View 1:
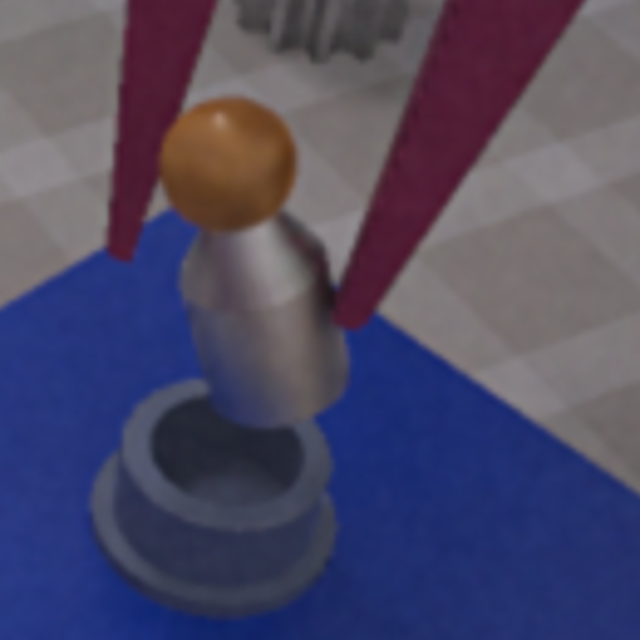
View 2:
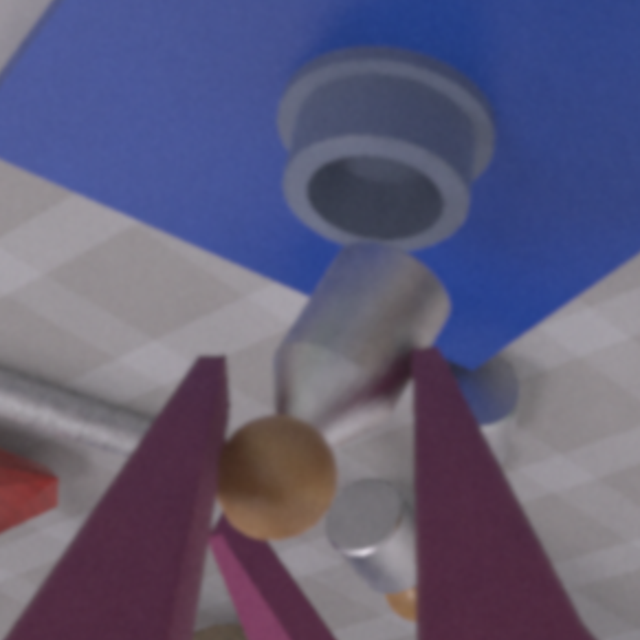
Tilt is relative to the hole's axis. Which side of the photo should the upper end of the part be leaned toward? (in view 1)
The right.
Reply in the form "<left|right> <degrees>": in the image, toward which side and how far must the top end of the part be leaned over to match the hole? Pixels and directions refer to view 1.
right 20
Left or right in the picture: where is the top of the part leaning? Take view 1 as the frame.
Left
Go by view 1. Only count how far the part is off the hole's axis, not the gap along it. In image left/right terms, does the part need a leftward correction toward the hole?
Yes
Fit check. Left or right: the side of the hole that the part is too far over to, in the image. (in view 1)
Right
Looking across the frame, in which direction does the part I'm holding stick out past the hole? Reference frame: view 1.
To the right.
